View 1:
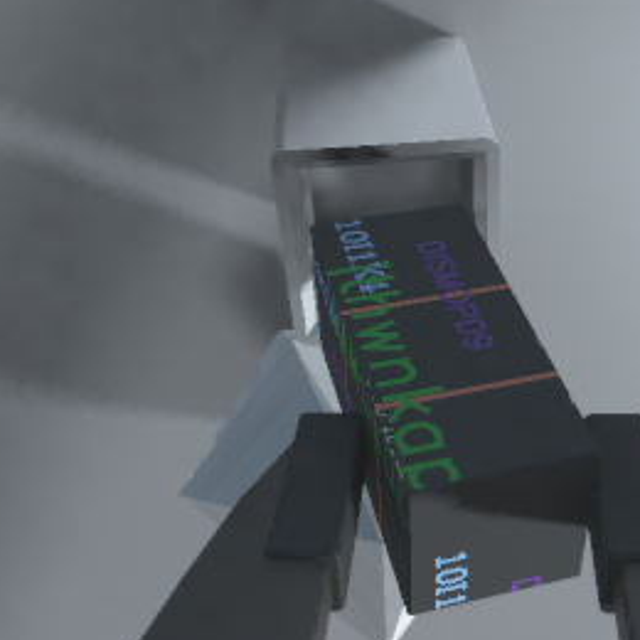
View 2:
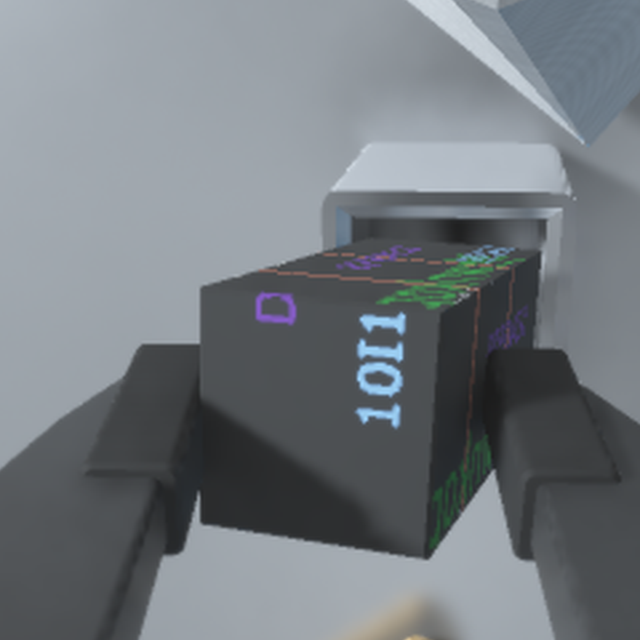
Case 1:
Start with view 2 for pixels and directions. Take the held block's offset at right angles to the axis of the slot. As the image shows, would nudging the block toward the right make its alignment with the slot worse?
Yes

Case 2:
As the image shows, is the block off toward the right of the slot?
Yes

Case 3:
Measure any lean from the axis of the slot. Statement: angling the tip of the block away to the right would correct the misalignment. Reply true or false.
false

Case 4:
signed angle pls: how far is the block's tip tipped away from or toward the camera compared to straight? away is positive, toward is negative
+5.6°

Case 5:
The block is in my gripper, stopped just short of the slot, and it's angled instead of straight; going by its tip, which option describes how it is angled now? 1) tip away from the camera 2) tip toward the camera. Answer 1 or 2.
1
